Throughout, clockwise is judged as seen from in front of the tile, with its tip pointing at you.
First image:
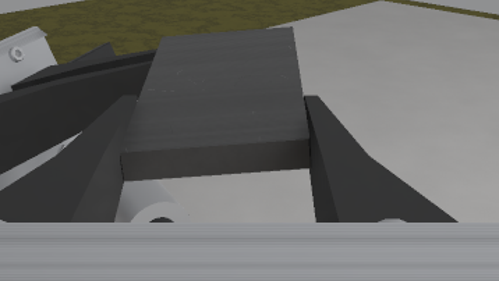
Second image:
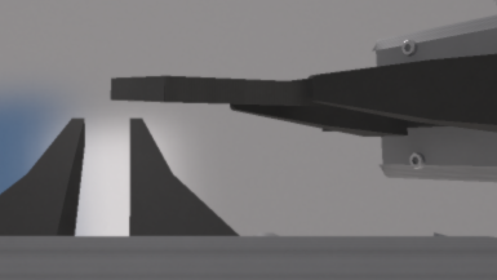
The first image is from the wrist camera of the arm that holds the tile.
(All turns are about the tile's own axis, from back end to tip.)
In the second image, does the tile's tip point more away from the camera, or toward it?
toward
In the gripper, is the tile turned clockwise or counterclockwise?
clockwise
